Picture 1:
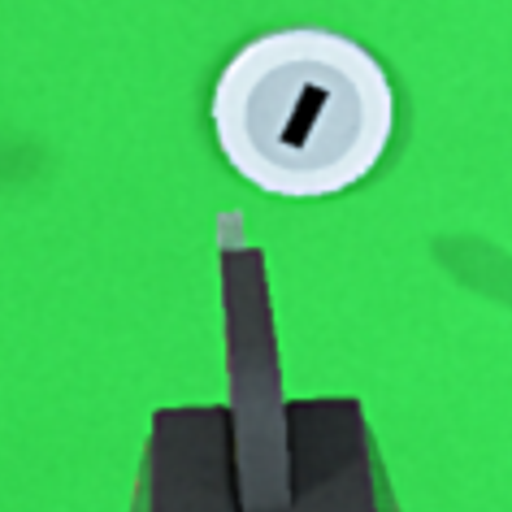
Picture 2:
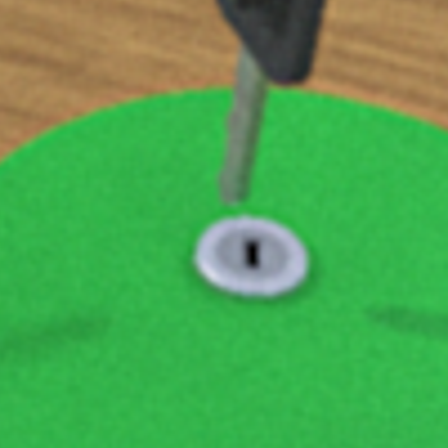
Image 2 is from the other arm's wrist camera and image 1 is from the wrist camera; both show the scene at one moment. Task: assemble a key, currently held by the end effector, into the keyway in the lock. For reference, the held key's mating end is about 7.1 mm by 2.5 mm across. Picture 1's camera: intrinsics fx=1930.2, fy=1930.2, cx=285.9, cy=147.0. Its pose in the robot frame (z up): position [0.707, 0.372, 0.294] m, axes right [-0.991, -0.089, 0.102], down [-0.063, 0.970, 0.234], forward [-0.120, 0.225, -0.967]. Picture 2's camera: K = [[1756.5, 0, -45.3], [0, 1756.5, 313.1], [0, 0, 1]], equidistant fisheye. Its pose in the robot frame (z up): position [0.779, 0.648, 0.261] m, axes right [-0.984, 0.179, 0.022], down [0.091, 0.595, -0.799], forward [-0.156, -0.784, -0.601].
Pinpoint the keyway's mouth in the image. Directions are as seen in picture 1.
(303, 116)

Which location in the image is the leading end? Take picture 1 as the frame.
(228, 225)

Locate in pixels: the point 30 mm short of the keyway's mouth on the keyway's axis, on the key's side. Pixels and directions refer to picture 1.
(320, 225)

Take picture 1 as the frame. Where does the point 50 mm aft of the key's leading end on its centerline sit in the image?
(261, 487)

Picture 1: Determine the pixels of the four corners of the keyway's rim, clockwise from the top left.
(306, 81), (330, 91), (301, 150), (277, 140)

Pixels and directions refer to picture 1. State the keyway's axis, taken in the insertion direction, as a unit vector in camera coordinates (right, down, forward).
[-0.04, -0.36, 0.93]

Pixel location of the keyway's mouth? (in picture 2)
(252, 253)

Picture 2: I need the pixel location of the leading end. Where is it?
(229, 200)

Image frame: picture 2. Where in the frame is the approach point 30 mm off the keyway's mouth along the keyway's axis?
(273, 118)

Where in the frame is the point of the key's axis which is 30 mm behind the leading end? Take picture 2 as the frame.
(256, 52)

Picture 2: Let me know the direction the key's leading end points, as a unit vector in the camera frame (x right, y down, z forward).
[-0.04, 0.71, 0.71]

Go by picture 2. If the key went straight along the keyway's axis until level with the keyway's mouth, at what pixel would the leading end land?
(217, 281)

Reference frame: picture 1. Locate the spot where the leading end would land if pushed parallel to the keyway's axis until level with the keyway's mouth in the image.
(226, 158)

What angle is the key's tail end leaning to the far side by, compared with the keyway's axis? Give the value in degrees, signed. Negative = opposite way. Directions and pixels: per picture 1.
+1

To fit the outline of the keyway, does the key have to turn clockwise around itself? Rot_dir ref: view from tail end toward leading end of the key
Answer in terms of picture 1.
yes

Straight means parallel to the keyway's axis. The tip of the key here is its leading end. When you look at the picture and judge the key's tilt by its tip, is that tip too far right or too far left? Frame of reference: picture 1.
The tip is too far left.

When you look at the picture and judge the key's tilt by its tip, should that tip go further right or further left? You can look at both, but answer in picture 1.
The tip should go further right.

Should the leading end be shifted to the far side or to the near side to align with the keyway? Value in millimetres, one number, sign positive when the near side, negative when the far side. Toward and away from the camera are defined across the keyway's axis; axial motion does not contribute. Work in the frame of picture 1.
+4.1

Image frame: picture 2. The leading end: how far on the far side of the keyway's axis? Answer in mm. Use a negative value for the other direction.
-8.3

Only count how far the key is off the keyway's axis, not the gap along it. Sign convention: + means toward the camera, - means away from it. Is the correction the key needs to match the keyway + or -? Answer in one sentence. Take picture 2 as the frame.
The correction is -.

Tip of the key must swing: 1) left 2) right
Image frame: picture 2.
2

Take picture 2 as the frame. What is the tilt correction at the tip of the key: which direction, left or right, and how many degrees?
Right, 2°
